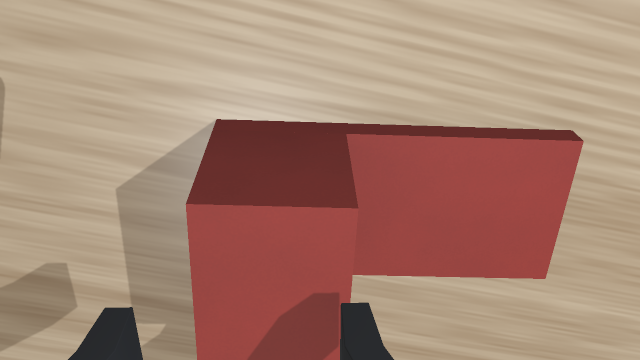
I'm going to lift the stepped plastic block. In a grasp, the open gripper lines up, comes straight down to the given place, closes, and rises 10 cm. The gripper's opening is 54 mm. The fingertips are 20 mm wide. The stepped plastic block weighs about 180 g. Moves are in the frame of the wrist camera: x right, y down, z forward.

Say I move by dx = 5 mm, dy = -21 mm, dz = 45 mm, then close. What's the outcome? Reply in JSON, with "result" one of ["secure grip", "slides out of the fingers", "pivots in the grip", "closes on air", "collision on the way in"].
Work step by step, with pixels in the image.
Open fingertips: (194, 240) and (350, 238)
Their height above the table: 21 mm
Way in: clear.
The fingers overlap it by 38 mm from their tips.
Width at the pads: 45 mm
Once gripped, the pads press on it head-on.
Weight: about 180 g
Center of mass: (319, 229), 16 mm horizontally from the middle of where it's gripped
The pads can hold that.
Answer: {"result": "secure grip"}
